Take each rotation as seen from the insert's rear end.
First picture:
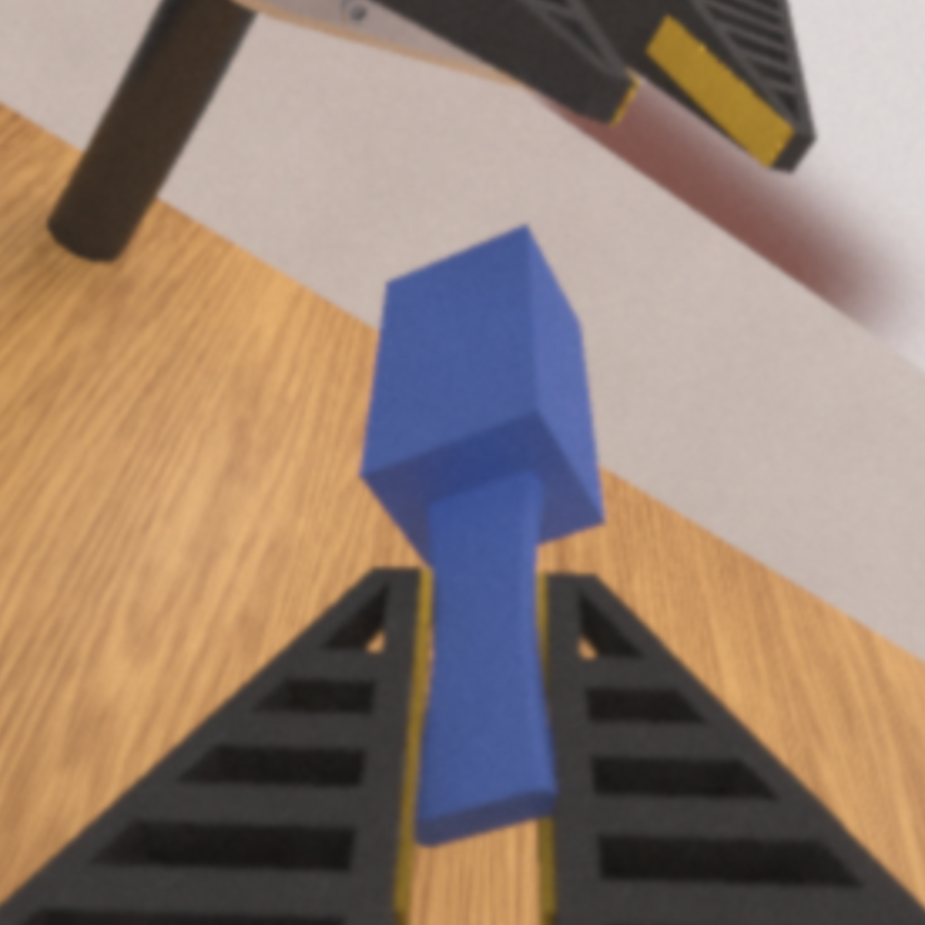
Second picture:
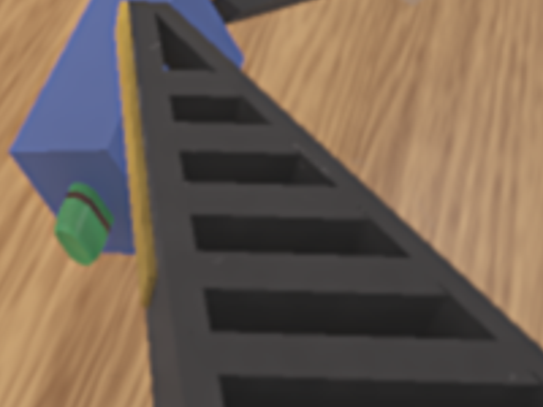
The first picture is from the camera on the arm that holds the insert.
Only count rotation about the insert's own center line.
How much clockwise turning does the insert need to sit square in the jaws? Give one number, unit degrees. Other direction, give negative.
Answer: 27
